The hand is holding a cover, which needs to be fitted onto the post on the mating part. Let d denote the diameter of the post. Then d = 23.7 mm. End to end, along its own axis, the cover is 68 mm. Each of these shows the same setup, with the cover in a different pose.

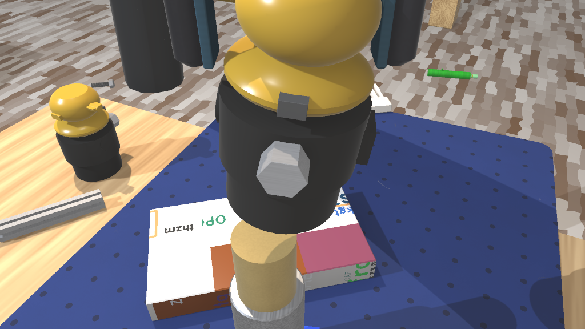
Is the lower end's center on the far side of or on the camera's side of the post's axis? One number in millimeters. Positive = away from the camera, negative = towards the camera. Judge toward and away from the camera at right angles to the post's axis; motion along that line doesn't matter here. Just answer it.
-3
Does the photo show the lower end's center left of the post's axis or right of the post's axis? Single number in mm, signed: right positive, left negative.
7
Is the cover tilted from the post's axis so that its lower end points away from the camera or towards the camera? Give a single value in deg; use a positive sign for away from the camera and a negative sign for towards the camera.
3.3
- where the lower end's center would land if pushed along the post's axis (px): (283, 242)
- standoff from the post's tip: 24 mm

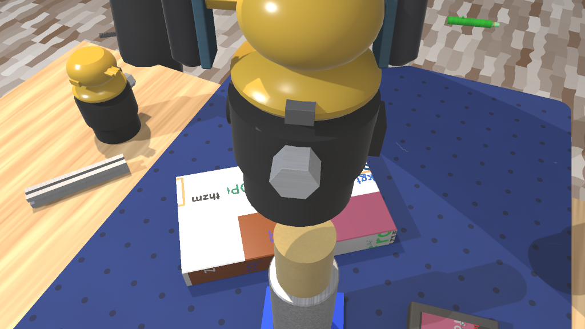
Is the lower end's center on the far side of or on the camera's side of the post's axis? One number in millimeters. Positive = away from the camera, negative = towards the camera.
1
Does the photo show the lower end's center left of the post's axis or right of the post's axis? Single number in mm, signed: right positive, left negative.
-3
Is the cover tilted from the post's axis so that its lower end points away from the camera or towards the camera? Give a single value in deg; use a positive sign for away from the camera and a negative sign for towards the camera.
-2.1
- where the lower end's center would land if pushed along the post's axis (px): (297, 232)
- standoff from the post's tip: 30 mm

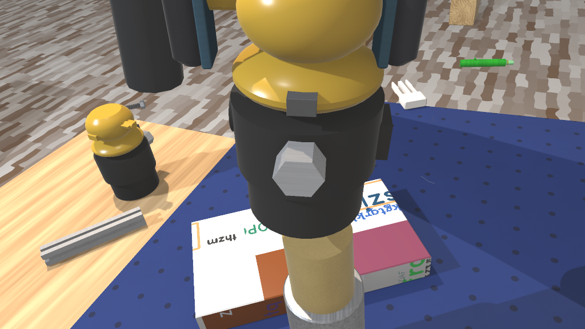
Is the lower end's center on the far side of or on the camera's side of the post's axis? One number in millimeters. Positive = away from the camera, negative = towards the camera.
0
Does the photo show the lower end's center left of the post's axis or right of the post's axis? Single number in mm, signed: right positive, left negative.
-2
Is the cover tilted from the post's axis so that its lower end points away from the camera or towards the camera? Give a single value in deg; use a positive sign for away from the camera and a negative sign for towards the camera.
2.3
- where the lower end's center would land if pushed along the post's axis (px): (309, 232)
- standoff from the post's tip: 16 mm

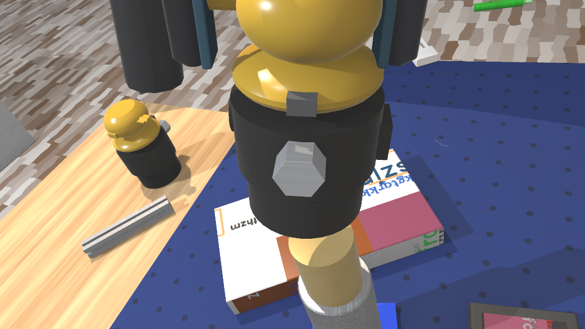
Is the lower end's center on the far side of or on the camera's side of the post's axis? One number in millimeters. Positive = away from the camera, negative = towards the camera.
-2
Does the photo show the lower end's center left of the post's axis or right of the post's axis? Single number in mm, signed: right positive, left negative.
-1
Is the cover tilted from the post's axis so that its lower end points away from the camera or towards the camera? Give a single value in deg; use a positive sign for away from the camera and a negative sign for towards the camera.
-2.9
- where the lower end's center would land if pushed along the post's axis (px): (320, 244)
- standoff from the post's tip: 26 mm

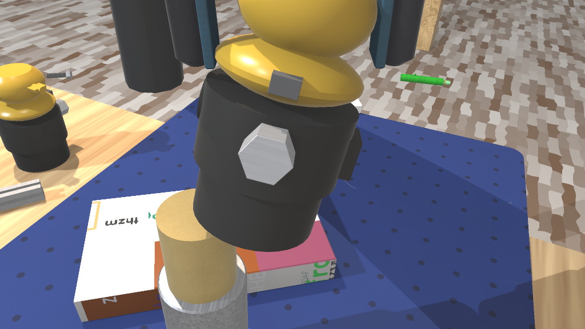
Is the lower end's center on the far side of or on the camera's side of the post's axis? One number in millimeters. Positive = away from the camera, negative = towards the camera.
-8
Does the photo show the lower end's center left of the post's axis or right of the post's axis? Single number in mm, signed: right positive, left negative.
17
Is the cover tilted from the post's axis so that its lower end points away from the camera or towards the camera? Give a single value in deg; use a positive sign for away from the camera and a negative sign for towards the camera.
-8.0
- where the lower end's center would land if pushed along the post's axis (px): (253, 226)
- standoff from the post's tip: 5 mm

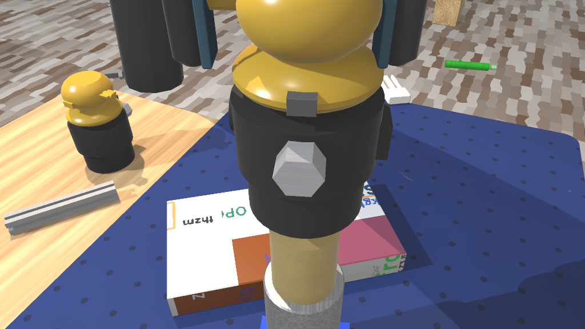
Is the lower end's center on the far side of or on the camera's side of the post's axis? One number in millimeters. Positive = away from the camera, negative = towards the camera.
0
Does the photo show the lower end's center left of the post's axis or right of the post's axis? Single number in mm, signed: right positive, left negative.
0
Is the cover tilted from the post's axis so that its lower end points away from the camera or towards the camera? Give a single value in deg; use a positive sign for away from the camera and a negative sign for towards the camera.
0.0
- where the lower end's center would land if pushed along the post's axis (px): (304, 222)
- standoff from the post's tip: 12 mm

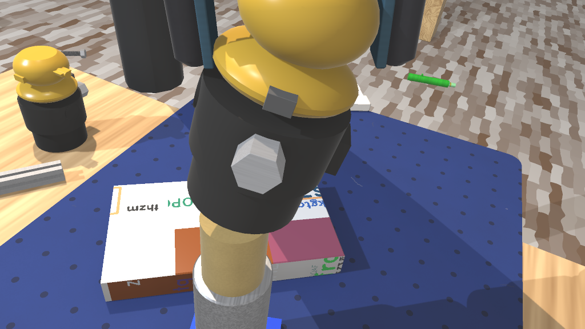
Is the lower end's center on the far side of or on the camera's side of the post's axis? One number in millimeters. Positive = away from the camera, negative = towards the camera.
-3
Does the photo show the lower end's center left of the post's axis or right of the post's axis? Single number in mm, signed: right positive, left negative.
2
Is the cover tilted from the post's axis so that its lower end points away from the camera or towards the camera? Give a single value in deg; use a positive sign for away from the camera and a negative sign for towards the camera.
1.1
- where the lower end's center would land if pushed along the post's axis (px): (242, 223)
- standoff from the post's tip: 15 mm

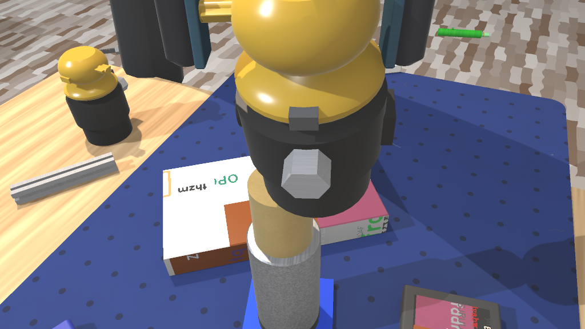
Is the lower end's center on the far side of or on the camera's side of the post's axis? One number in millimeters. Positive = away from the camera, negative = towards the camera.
-7
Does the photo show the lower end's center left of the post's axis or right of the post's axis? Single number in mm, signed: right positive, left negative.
13
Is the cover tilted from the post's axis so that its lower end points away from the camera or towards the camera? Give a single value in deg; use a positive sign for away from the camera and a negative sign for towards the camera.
9.6
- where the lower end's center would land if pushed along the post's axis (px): (316, 195)
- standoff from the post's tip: 11 mm
